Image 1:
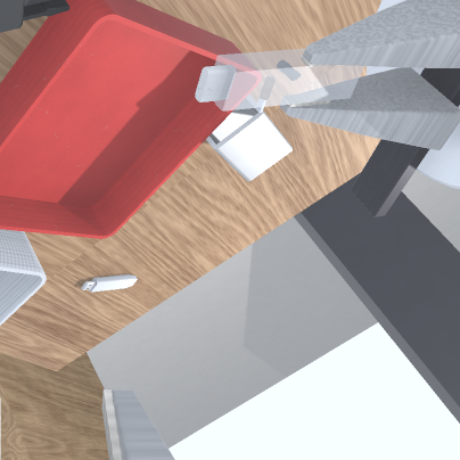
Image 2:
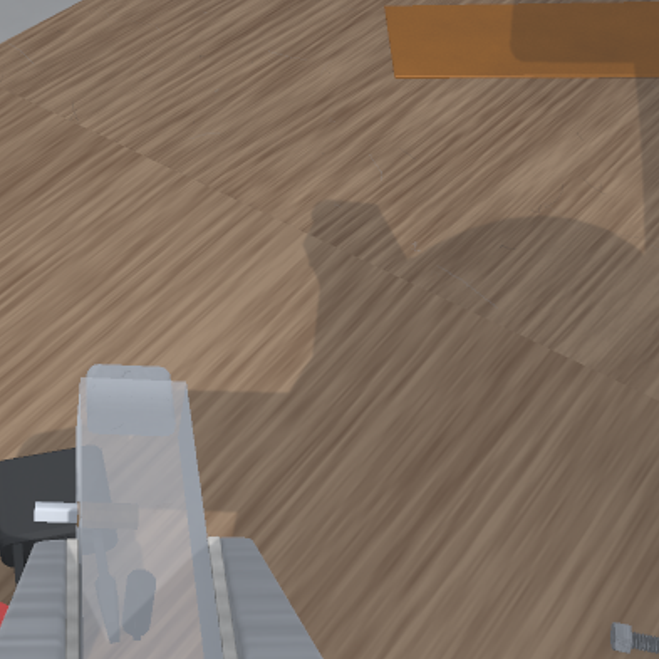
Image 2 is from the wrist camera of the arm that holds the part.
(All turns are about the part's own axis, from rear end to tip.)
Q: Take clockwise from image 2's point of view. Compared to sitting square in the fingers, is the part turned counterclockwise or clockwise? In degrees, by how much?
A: Clockwise, 5°

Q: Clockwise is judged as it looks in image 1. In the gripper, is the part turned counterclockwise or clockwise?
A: Counterclockwise

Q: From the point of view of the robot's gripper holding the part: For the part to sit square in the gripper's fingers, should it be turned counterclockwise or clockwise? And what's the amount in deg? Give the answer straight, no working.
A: Counterclockwise, 5°
